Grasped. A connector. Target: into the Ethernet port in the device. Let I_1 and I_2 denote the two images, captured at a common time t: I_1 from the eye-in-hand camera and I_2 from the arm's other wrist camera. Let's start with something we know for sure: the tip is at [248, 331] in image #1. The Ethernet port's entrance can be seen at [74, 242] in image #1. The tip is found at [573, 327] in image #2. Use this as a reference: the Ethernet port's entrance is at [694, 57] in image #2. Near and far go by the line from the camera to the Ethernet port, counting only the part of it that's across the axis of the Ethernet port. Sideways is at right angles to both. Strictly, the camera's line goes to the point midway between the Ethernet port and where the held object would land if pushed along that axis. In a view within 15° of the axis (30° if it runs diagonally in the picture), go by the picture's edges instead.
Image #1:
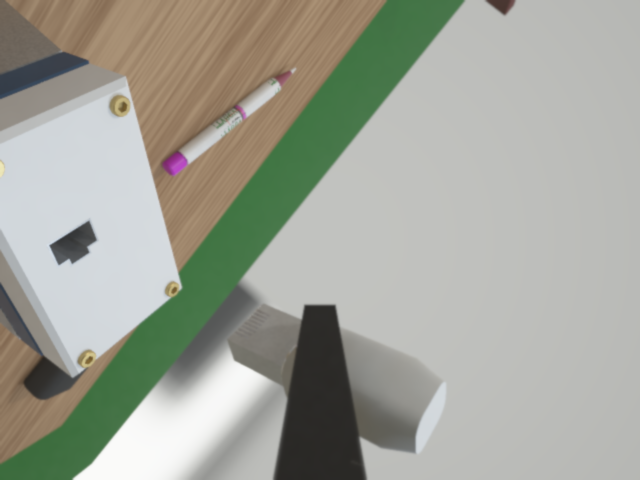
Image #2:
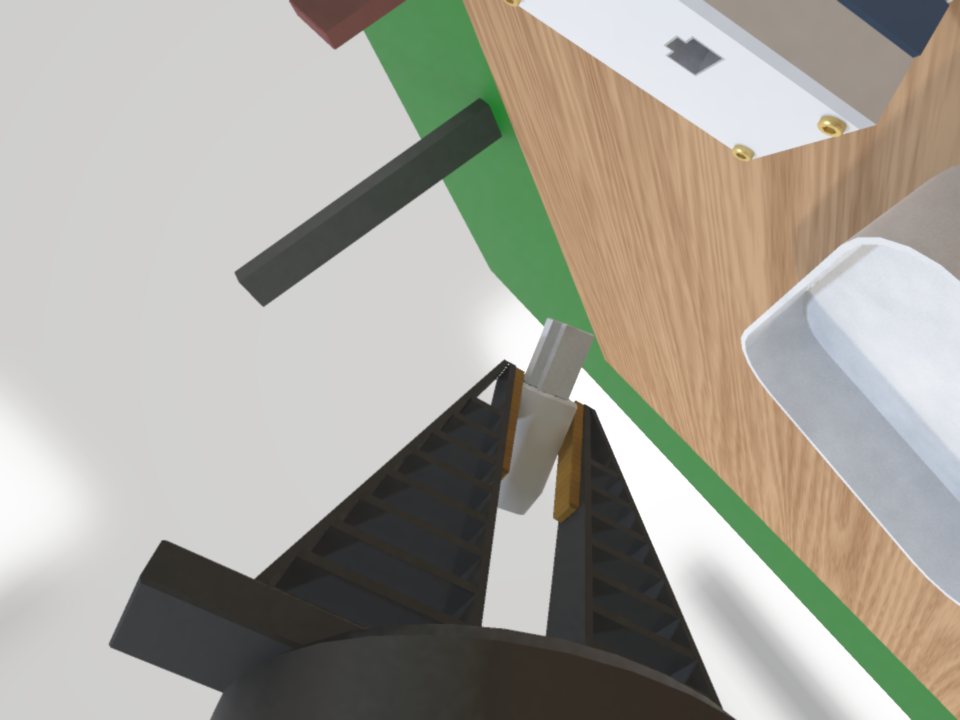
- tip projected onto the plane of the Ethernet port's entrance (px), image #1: [66, 225]
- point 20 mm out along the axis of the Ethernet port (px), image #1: [122, 272]
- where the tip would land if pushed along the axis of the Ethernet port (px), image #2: [716, 73]

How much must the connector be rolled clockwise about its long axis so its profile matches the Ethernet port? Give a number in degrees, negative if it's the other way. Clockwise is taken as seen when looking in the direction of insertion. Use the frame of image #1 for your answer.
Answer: 0
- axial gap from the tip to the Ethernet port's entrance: 62.2 mm

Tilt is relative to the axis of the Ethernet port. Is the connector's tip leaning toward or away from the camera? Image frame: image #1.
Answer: It's leaning away from the camera.
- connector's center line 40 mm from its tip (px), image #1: [422, 413]

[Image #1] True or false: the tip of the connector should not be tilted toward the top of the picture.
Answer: False
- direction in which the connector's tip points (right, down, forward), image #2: [0.37, -0.93, -0.07]

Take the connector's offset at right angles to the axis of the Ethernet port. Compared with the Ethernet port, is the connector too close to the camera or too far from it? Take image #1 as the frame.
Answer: Too close

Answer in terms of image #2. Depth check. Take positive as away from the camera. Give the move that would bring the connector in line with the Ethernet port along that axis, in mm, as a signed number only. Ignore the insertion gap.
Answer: -1.7

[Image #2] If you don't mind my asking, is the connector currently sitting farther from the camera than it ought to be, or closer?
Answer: farther
